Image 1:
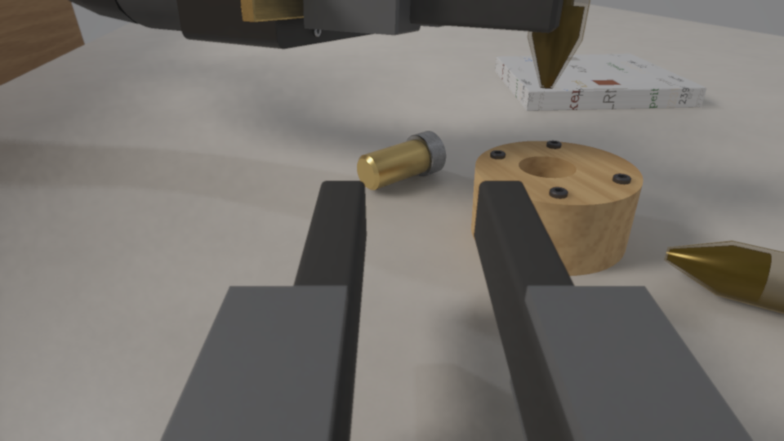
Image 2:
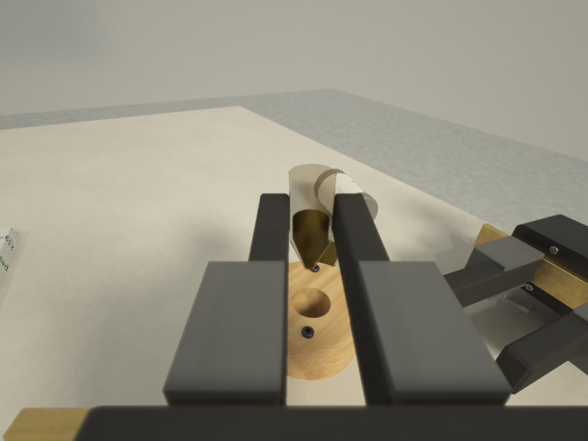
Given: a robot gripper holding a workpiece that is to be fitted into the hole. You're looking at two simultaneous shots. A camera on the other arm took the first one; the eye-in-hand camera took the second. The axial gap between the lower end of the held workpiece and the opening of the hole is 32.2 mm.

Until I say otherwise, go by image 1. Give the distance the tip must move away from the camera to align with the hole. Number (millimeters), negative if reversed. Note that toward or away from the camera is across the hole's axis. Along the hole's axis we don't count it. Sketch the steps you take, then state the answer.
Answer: Image 1: tip at x=546, y=87, hole at x=547, y=166
Image 2: tip at x=309, y=267, hole at x=311, y=301
Let g be the gap along the axis, d the offset away from image 1's camera, and s the offset to the right in image 1
s ≈ -4.6 mm
In image 1 it looks 31.7 mm out along the axis: 0.92 g + 0.38 d = 31.7
In image 2 it looks -3.7 mm across the axis (right is positive): -0.96 d - 0.29 s = -3.7
Solving: g = 32.3 mm, d = 5.2 mm
Answer: -5.2
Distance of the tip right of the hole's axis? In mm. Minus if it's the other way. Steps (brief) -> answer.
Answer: Tip at x=546, y=87, hole at x=547, y=166
Gap along the axis ≈ 32.2 mm
Pushed straight in, it lands at x=536, y=161
Its miss has a component of 11.1 px left
Scale that way ≈ 2.39 px/mm
Offset = 11.1 / 2.39 = 4.6 mm
Answer: -4.6
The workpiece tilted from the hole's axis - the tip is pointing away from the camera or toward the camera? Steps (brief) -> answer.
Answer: If it were straight, the workpiece would be seen about 76° from end-on
It's seen about 80° from end-on
Its tail end leans 80 - 76 = 4° away from the camera, so its tip points toward the camera
Answer: Toward
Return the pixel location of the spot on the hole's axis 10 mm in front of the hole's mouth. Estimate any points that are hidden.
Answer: x=550, y=144
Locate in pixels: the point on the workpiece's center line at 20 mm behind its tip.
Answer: x=555, y=35
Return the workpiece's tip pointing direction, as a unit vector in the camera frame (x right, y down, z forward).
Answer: [-0.03, 0.89, 0.45]
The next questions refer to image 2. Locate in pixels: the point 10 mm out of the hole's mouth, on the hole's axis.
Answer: x=312, y=290
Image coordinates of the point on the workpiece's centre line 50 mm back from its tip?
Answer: x=312, y=181
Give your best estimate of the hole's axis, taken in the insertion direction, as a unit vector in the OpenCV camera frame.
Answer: [-0.07, 0.84, 0.54]
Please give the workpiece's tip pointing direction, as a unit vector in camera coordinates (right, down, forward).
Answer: [0.00, 0.85, 0.52]
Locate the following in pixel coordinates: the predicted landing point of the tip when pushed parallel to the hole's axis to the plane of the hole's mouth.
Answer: x=303, y=308
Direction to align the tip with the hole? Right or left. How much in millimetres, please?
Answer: Right, 3.8 mm
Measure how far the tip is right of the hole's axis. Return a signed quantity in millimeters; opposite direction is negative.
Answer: -3.8
